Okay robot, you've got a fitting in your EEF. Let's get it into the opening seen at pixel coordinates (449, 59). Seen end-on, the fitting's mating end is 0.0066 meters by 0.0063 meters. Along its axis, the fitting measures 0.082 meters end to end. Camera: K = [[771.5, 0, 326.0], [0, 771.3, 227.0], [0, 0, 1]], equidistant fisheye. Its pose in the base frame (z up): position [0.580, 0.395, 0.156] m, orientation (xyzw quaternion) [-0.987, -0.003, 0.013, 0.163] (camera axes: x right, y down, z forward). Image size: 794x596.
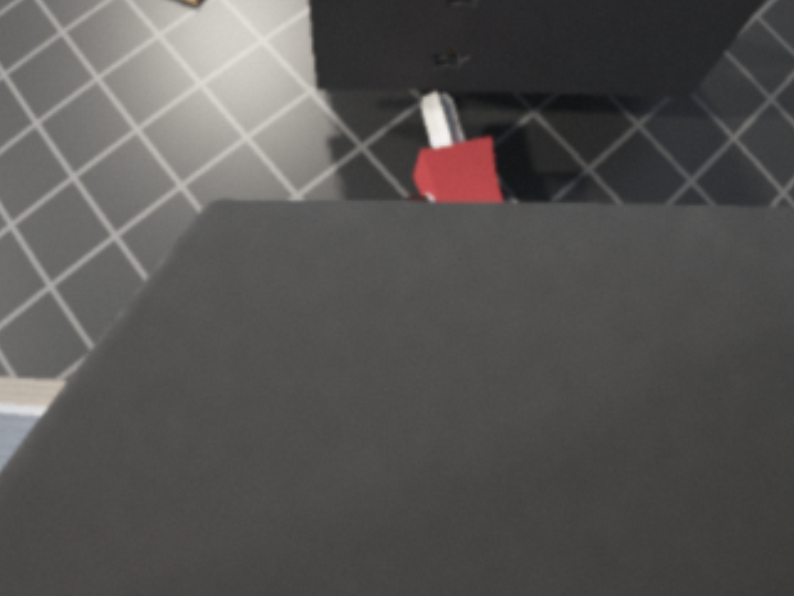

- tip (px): (433, 96)
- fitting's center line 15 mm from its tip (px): (452, 162)
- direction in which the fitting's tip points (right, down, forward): [-0.20, -0.94, 0.27]
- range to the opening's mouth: 15.5 cm
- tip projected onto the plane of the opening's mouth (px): (433, 83)

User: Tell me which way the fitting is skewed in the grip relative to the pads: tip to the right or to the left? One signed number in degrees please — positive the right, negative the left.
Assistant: -12

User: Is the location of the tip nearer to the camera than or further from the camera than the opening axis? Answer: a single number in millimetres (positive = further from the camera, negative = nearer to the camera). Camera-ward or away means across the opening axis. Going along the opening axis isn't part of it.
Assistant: 9.4

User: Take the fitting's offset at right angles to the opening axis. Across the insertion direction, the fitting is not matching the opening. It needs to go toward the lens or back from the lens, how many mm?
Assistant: Toward the lens, 9.4 mm.

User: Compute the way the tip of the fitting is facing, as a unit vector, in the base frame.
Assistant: [-0.21, 0.98, 0.05]

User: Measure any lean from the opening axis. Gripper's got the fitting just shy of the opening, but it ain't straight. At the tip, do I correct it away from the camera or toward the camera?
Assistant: Away

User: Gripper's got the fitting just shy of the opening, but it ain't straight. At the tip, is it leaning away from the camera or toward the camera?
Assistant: Toward

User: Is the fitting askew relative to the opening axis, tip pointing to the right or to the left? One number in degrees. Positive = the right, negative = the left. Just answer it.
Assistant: -12

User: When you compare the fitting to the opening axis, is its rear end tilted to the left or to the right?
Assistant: right

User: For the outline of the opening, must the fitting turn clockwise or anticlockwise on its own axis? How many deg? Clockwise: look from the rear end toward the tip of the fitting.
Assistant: Hard to tell from this view: probably between 15° clockwise and 20° anticlockwise. I'd look again from closer, or from another side.

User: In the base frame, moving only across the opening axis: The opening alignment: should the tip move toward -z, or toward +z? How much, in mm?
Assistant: 9.8 mm +z

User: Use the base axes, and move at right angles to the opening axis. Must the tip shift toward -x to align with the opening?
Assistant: no

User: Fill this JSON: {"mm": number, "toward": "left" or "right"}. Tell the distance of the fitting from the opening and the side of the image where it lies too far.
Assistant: {"mm": 3.6, "toward": "left"}

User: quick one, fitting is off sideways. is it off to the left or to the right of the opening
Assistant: to the left

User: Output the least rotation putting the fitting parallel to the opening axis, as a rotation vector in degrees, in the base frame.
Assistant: [-3, 0, -12]
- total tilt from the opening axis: 13°
